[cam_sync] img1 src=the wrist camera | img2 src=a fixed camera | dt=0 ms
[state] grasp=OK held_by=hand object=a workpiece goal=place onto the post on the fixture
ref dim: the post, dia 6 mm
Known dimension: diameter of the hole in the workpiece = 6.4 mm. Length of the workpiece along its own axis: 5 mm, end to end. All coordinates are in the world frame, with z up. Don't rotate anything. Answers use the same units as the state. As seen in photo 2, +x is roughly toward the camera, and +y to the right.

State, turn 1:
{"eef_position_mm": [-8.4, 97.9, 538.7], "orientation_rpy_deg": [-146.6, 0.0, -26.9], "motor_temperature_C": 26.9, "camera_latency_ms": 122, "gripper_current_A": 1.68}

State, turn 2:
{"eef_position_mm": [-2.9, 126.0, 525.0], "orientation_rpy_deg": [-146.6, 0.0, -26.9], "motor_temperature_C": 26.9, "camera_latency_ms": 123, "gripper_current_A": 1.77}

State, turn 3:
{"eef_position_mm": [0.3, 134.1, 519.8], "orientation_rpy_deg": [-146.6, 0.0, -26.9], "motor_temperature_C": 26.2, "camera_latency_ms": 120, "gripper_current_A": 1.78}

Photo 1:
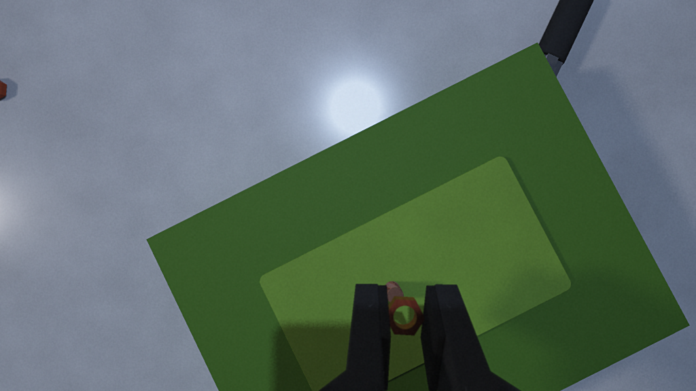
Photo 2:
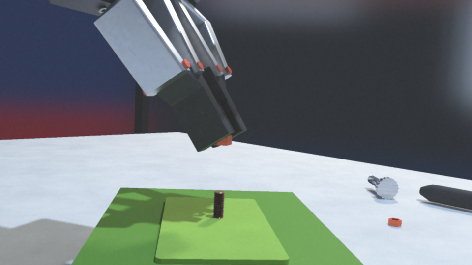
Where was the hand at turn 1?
[-8.4, 97.9, 538.7]

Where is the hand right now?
[0.3, 134.1, 519.8]

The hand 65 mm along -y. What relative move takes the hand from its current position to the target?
[0.0, -65.0, 0.0]

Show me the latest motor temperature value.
26.2 C
